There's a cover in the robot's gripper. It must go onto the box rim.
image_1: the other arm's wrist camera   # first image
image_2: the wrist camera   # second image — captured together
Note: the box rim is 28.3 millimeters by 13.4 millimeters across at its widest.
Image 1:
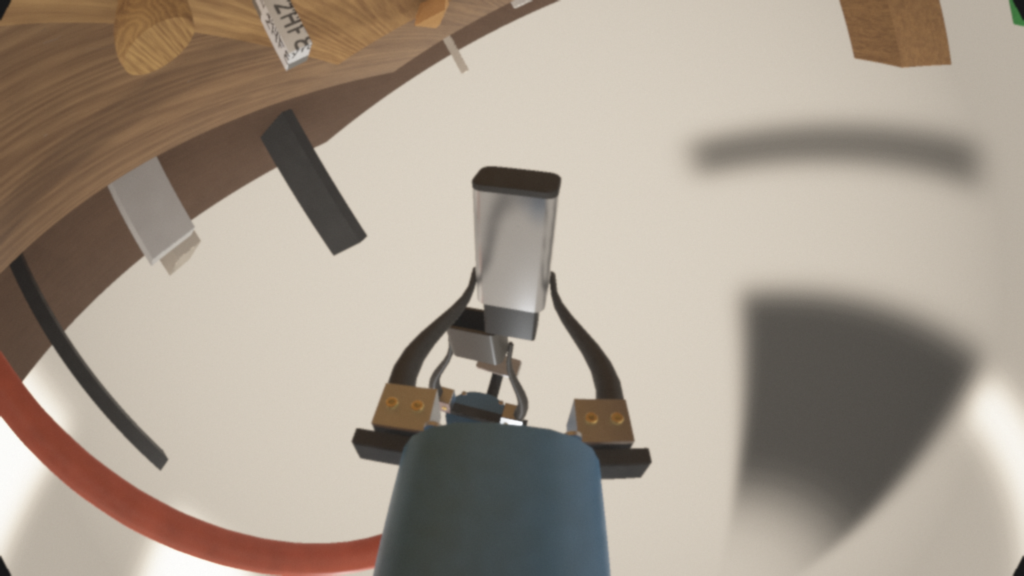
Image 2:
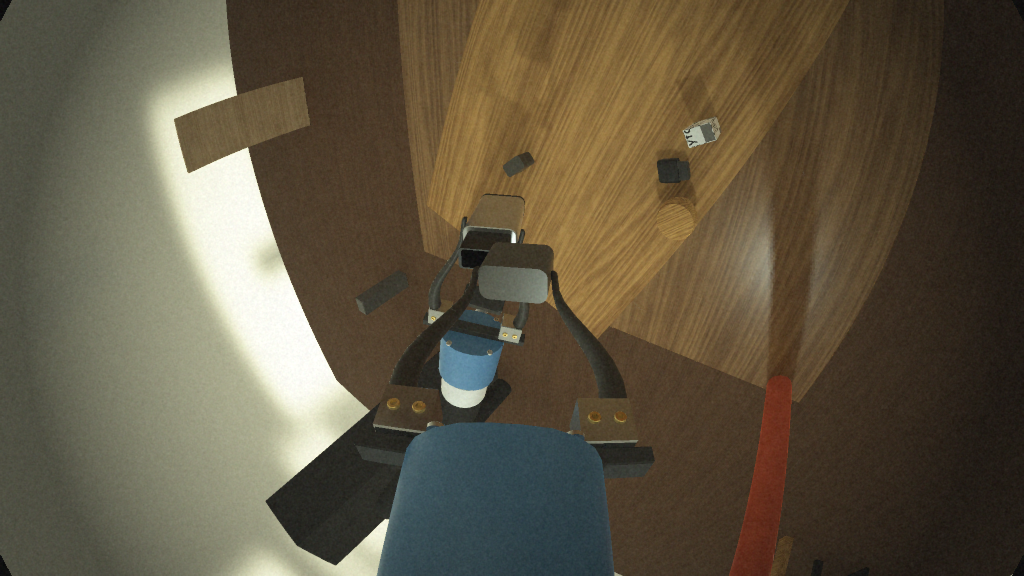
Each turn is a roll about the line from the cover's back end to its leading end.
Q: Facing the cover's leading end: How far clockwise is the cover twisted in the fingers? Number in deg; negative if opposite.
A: +5

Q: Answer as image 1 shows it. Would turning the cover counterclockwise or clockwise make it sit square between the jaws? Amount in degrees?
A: counterclockwise, 5°

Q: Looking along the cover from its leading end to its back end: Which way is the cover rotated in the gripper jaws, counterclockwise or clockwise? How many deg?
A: clockwise, 5°
